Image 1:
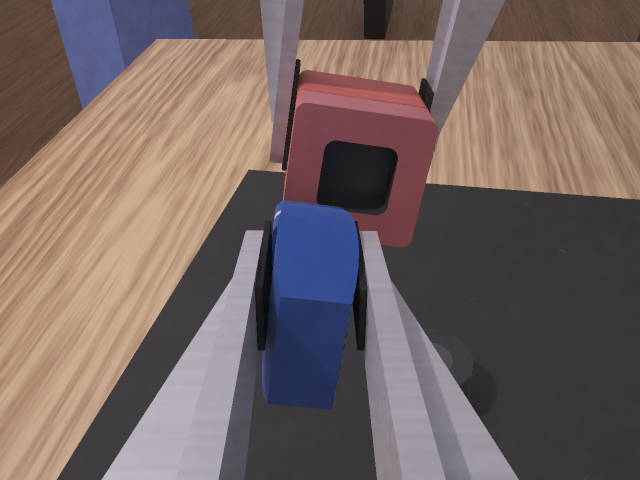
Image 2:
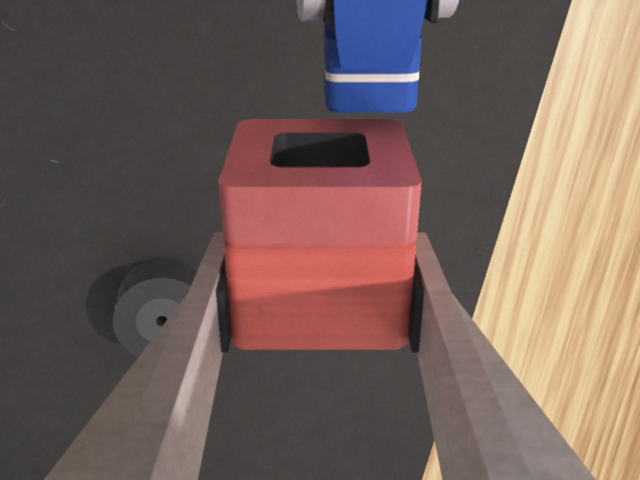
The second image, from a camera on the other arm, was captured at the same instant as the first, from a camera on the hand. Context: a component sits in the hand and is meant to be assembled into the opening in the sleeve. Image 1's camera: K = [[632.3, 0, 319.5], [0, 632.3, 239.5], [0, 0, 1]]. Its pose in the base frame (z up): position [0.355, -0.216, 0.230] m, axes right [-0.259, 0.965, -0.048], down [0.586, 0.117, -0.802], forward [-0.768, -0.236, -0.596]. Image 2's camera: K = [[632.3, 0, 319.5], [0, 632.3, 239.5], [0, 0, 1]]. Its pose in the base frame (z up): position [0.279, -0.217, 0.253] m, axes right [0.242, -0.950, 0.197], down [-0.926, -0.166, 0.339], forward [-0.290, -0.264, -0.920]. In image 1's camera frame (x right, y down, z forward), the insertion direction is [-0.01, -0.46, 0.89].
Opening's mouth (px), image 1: (356, 179)
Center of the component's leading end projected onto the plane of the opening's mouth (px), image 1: (308, 225)
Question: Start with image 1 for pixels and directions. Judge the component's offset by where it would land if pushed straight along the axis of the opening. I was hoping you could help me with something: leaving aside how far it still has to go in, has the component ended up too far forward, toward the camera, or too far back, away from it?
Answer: back
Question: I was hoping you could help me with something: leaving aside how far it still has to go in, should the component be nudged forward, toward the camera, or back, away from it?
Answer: forward
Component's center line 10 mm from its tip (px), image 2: (371, 24)
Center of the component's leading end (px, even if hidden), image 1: (308, 234)
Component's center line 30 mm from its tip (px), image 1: (307, 342)
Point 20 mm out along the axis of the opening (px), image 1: (365, 233)
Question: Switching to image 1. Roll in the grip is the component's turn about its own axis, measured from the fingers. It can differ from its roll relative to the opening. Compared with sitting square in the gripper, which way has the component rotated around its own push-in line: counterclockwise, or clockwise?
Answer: It has rotated clockwise, by 7 degrees.
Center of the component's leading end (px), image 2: (368, 99)
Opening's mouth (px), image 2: (320, 148)
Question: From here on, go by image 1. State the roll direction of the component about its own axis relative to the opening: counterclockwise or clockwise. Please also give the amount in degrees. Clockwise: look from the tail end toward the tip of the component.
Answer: Counterclockwise, 1°
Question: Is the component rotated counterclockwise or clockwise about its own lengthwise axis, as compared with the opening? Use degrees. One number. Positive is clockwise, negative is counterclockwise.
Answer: -1
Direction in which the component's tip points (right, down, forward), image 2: [0.00, 0.87, 0.49]
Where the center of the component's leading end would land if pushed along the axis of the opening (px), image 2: (367, 123)
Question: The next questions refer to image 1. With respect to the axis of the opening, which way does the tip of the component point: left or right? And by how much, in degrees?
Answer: 0°
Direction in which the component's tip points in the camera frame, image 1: [-0.01, -0.46, 0.89]
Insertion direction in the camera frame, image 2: [0.00, 0.87, 0.49]
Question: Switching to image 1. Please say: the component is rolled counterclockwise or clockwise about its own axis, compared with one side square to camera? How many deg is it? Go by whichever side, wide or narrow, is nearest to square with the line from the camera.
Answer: Clockwise, 7°
